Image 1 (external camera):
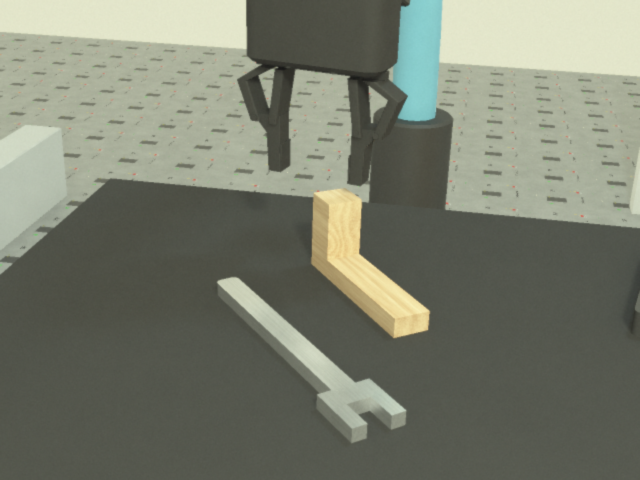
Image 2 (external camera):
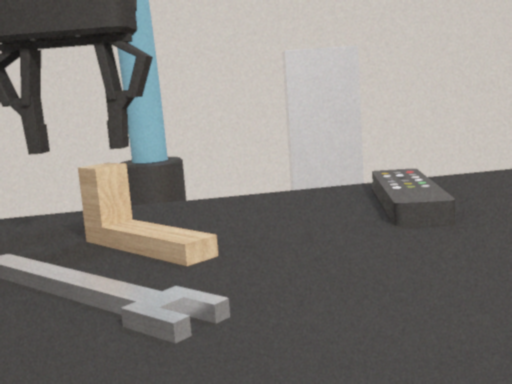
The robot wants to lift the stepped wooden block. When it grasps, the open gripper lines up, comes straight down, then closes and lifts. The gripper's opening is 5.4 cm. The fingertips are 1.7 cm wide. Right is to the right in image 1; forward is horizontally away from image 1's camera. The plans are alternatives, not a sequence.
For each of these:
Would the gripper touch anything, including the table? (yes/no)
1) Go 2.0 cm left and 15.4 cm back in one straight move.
no
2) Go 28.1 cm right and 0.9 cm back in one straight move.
no
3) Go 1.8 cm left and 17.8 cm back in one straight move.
no
